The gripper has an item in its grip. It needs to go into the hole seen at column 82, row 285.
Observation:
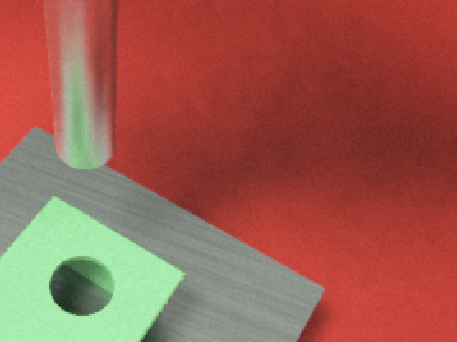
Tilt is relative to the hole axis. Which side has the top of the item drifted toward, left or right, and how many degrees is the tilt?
Left, 1.5°
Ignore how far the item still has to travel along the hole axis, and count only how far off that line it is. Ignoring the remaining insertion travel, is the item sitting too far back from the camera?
Yes.
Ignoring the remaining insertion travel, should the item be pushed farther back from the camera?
No.
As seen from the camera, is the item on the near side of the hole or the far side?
far
